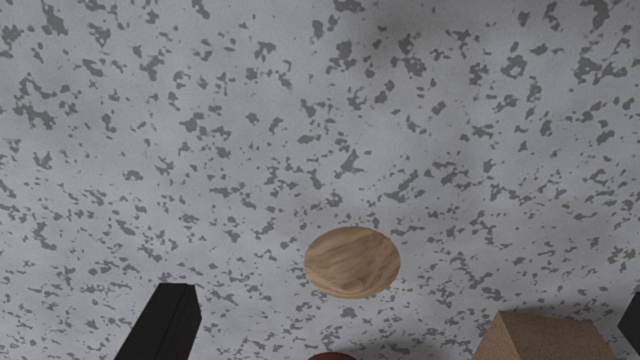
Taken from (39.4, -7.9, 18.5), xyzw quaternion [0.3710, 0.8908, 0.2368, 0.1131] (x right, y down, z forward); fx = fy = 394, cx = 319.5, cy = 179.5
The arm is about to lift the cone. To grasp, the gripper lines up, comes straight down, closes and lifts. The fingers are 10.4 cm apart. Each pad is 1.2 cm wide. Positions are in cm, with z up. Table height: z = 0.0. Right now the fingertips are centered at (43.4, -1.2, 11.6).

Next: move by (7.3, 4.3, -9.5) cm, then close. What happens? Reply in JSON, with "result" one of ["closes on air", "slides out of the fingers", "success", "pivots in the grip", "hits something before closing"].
{"result": "closes on air"}
